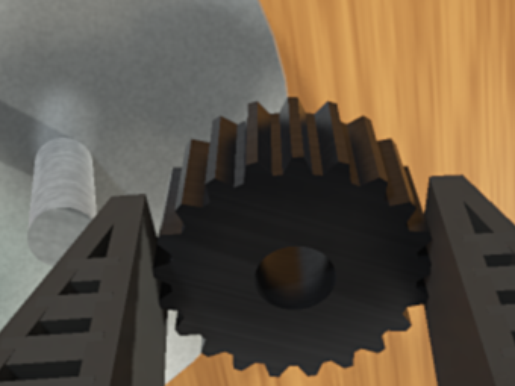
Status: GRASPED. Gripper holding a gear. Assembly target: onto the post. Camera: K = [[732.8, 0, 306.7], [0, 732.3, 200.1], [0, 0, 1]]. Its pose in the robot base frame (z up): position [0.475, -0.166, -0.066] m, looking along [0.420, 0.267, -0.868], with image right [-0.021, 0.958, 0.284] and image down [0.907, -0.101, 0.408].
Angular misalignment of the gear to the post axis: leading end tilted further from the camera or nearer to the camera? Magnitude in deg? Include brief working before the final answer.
Leading end at (290, 209)
10 mm back along its center line: (294, 262)
If it were straight, that would be at (316, 249)
The difference has a component of 8.5 px further from the camera
At about 8.11 px/mm, that's 8.5 / 8.11 = 1.0 mm
Its tail end leans asin(1.0 / 10) = 6° that way, so its leading end points nearer to the camera
Answer: 6° nearer
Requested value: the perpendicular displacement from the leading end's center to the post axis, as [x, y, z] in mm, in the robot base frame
[4.3, -25.8, 0.0]
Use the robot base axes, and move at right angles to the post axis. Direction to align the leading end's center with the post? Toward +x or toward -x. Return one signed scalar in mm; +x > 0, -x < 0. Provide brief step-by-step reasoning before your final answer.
Move to the right ≈ -26.2 mm, along [-0.20, 0.98, 0.00]
Move further from the camera ≈ -1.0 mm, along [0.98, 0.20, 0.00]
x: -26.2 × -0.2 + -1.0 × 0.98 = 4.3 mm
Answer: 4.3
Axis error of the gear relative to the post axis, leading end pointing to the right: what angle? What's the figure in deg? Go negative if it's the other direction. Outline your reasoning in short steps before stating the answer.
Leading end at (290, 209)
10 mm back along its center line: (294, 262)
If it were straight, that would be at (316, 249)
The difference has a component of 23.6 px to the left
At about 9.42 px/mm, that's 23.6 / 9.42 = 2.5 mm
Its tail end leans asin(2.5 / 10) = 14° that way, so its leading end points to the right
Answer: 14
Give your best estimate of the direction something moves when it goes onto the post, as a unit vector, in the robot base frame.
[0.00, 0.00, -1.00]
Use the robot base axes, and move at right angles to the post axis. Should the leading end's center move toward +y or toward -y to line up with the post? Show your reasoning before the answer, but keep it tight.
Move to the right ≈ -26.2 mm, along [-0.20, 0.98, 0.00]
Move further from the camera ≈ -1.0 mm, along [0.98, 0.20, 0.00]
y: -26.2 × 0.98 + -1.0 × 0.2 = -25.9 mm
Answer: -y
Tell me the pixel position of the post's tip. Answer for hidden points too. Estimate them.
(63, 237)
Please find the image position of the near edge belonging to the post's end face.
(52, 208)
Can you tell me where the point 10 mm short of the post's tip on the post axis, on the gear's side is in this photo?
(62, 280)
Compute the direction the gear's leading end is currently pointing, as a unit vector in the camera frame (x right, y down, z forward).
[-0.06, -0.55, 0.83]
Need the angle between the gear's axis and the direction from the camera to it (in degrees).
34
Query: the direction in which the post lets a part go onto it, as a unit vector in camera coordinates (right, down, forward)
[-0.28, -0.41, 0.87]
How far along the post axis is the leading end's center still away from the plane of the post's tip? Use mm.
7.6 mm
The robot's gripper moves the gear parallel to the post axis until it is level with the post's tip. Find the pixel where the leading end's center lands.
(274, 184)
